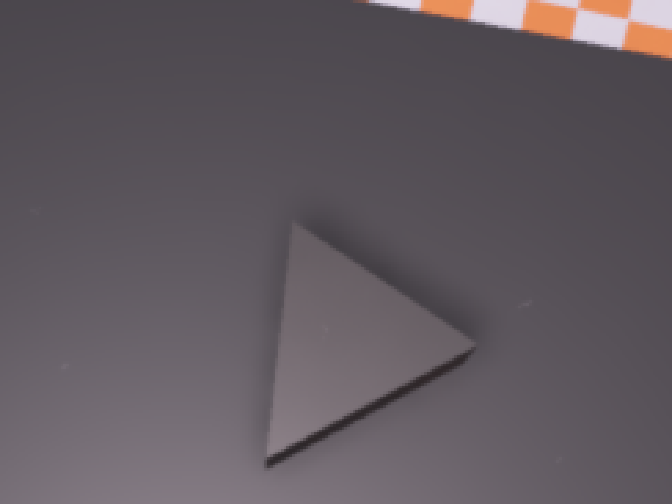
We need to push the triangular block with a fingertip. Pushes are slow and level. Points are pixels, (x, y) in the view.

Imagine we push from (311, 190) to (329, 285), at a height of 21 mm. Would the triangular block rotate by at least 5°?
Yes
